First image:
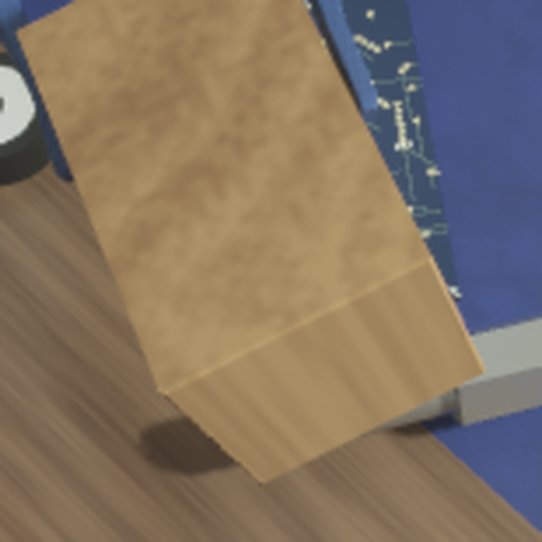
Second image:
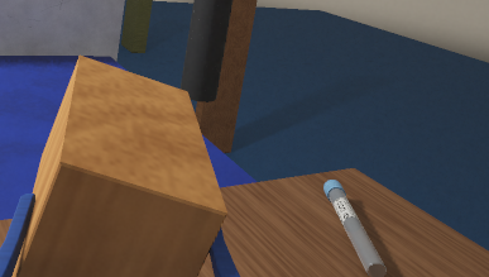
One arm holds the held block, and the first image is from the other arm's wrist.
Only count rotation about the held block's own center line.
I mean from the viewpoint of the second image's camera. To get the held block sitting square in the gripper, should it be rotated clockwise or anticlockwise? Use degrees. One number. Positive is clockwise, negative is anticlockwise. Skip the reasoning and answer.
-21
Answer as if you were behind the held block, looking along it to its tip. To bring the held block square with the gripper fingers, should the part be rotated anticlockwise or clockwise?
anticlockwise
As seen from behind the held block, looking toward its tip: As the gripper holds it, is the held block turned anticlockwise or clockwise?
clockwise
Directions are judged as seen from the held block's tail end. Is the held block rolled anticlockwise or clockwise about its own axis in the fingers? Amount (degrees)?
21° clockwise
